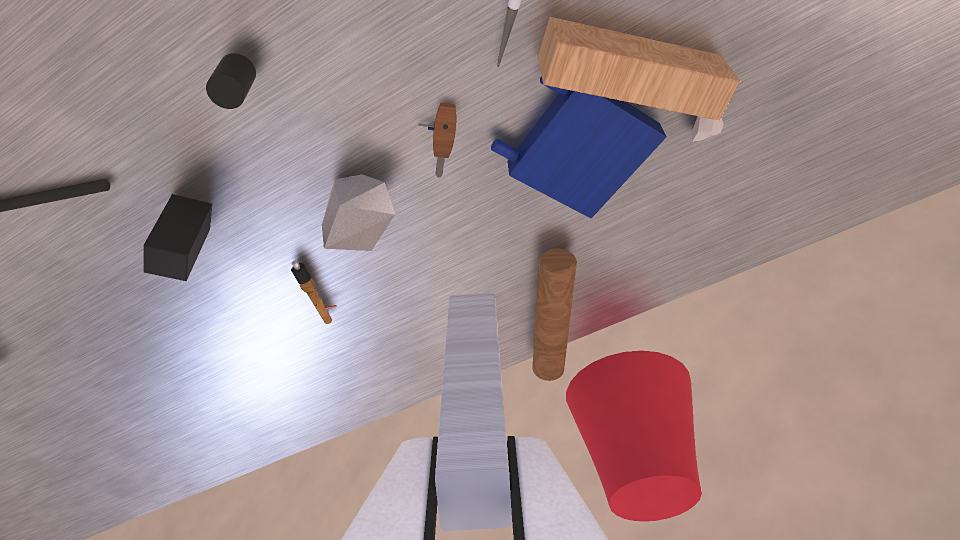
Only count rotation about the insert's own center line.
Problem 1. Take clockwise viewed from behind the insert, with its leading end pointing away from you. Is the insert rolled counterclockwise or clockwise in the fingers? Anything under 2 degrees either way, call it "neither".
Counterclockwise
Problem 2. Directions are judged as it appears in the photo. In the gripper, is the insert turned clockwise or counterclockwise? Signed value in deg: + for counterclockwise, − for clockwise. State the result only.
4
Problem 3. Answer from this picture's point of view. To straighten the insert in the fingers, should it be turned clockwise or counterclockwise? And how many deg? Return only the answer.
Clockwise, 4 degrees
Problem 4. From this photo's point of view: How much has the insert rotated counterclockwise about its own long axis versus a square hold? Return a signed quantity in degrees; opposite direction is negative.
4
